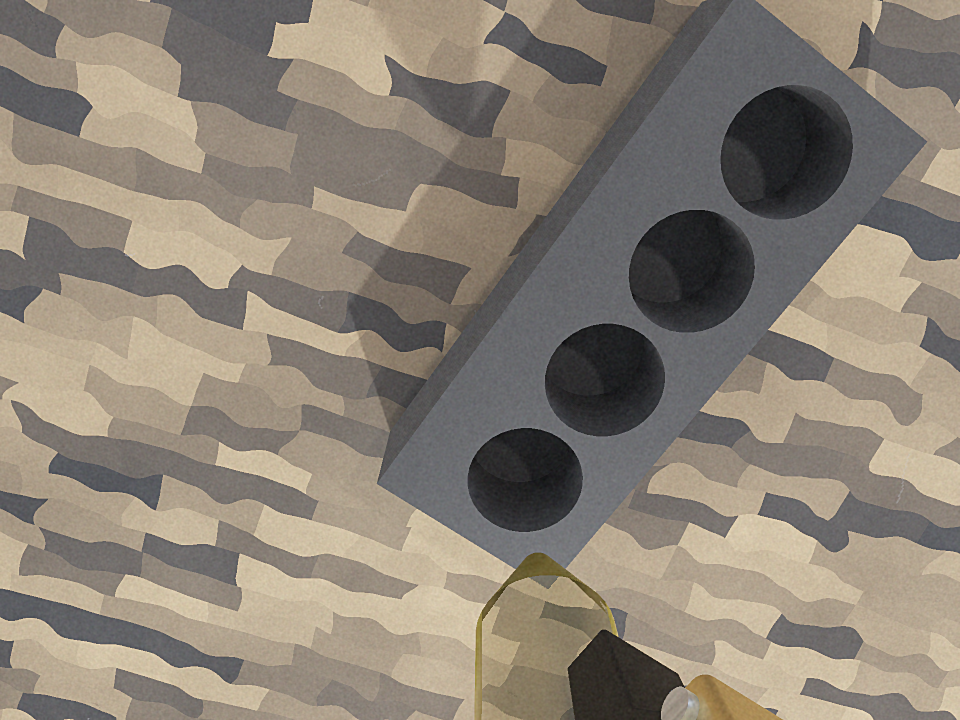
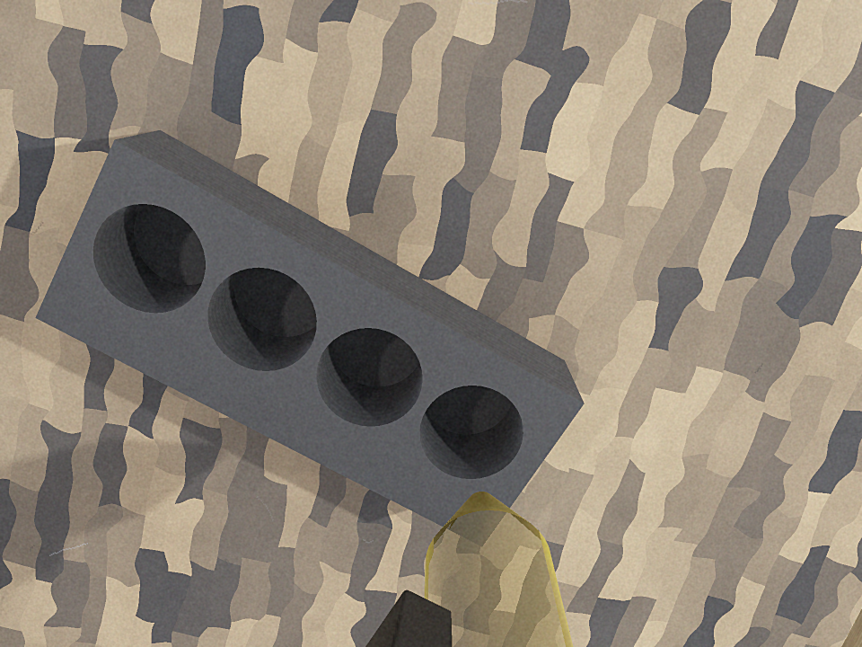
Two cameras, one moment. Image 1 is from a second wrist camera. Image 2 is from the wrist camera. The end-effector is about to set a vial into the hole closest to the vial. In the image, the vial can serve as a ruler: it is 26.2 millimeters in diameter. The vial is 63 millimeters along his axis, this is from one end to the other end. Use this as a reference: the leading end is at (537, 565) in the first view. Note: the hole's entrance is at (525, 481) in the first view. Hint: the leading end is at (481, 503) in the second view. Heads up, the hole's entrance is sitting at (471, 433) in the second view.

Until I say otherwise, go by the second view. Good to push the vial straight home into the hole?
Yes. It's lined up and straight, so push it straight in.
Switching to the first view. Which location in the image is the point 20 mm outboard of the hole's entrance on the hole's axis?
(529, 520)
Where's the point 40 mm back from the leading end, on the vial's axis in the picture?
(552, 698)
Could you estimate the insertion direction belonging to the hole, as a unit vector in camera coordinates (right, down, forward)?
[0.00, -0.32, 0.95]
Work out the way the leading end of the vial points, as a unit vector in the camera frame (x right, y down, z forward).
[0.00, -0.32, 0.95]
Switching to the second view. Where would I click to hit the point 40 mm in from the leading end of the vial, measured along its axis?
(494, 620)
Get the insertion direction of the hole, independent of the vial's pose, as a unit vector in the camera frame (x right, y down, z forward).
[0.00, -0.32, 0.95]
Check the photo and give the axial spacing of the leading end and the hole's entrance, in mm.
38.3 mm
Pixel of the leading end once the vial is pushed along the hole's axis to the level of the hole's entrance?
(473, 430)
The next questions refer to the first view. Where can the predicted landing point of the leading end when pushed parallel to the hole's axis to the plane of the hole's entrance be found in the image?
(528, 482)
